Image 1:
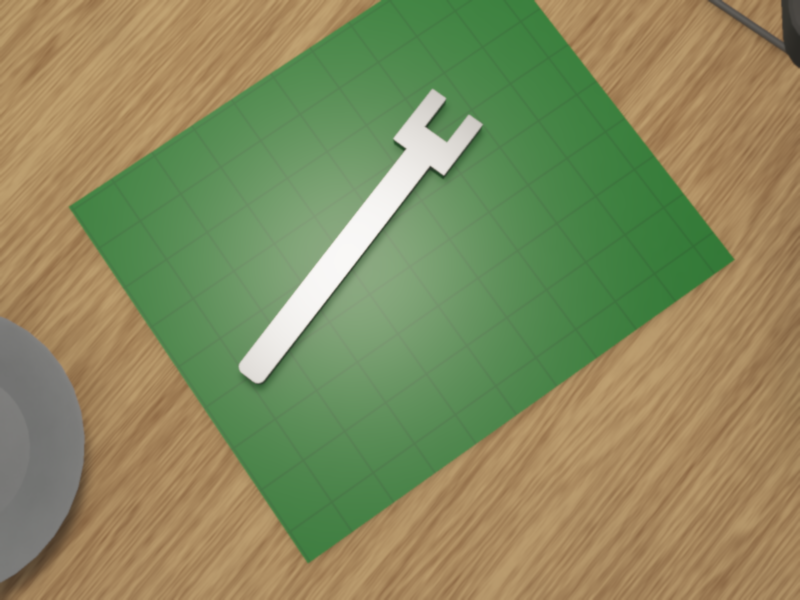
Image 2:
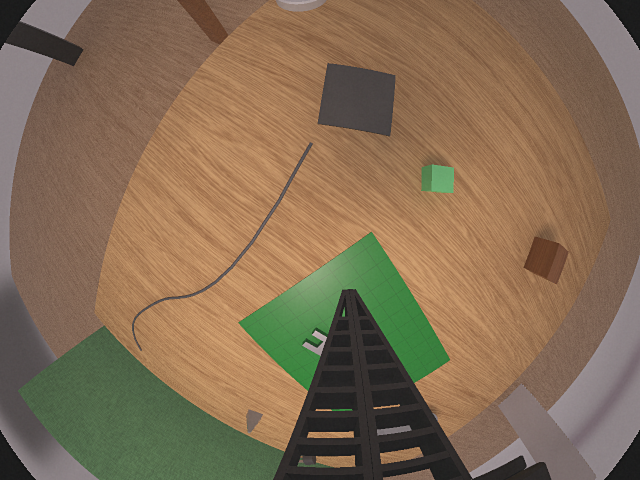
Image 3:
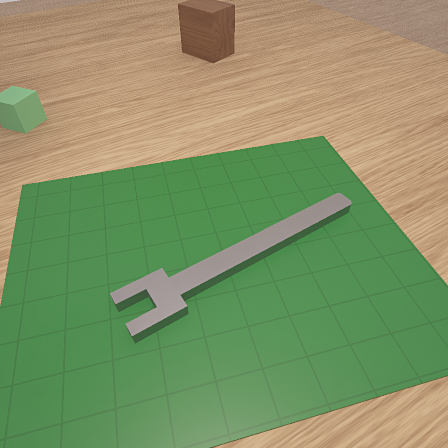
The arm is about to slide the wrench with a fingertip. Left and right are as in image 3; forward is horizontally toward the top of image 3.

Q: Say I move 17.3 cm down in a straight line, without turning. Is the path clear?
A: Yes
